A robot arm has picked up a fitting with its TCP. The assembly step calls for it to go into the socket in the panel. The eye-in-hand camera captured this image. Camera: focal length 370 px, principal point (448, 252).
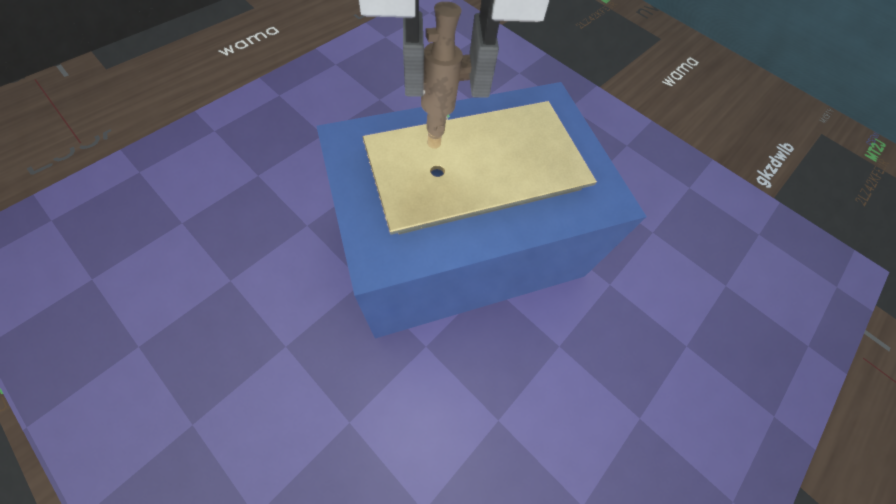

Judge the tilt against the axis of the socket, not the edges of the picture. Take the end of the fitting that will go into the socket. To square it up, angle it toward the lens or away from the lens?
Away from the lens
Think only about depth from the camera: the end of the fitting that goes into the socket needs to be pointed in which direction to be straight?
Away from the camera
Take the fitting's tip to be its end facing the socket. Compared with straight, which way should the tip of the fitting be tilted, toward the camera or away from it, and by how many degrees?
Away from the camera, 3°
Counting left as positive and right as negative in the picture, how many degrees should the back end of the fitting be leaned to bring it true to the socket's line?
2°
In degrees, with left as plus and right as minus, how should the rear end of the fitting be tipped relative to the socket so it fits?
+2°
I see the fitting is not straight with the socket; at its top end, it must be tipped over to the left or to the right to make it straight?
It must be tipped to the left.
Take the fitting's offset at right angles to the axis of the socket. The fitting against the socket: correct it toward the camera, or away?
toward the camera
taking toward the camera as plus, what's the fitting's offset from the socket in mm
-3.1 mm
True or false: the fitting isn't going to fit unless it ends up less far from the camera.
True
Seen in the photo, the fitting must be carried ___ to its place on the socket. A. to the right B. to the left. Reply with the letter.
A
